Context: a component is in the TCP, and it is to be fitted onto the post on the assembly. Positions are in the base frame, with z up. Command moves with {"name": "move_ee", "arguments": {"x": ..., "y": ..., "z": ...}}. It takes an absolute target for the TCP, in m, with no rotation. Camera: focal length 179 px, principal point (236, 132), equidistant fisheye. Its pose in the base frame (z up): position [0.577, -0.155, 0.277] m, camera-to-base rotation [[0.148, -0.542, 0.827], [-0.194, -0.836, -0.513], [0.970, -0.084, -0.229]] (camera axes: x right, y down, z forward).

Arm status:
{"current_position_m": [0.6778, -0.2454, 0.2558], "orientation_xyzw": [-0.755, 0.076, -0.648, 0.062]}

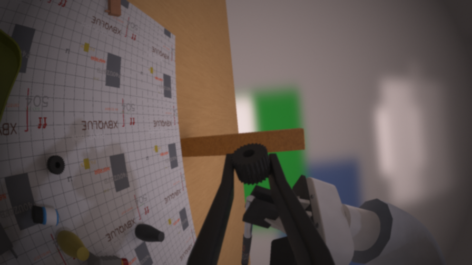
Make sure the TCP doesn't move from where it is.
{"name": "move_ee", "arguments": {"x": 0.6778, "y": -0.2454, "z": 0.2558}}
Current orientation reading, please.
[-0.755, 0.076, -0.648, 0.062]
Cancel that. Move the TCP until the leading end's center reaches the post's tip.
{"name": "move_ee", "arguments": {"x": 0.6741, "y": -0.2718, "z": 0.2498}}
